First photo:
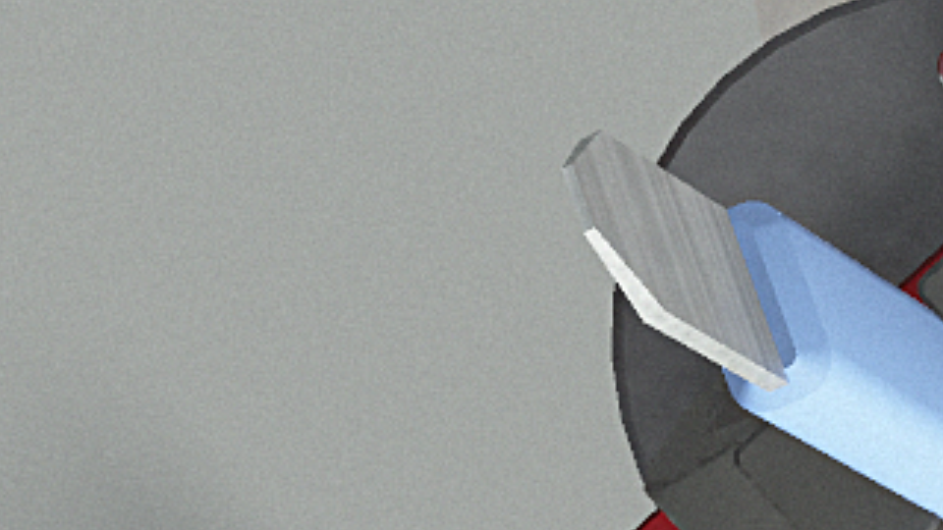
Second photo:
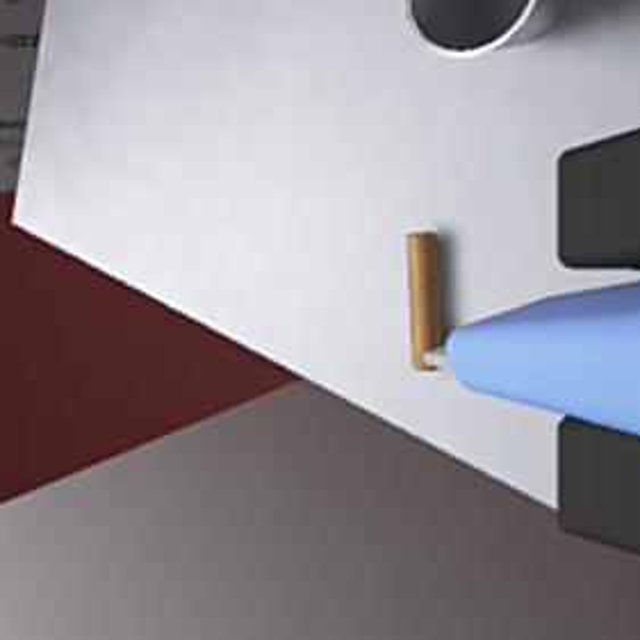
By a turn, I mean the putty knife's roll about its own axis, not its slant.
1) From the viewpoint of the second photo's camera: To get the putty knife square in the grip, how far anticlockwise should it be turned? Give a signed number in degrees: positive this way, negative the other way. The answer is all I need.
-20

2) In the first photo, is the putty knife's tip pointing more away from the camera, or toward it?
toward

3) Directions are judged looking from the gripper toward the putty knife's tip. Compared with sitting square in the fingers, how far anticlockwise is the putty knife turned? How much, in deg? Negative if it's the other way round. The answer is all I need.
20

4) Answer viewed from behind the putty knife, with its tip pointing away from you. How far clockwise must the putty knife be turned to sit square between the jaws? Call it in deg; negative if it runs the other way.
20

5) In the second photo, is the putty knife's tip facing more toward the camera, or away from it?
away

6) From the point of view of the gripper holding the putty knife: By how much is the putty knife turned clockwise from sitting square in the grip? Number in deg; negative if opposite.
-20
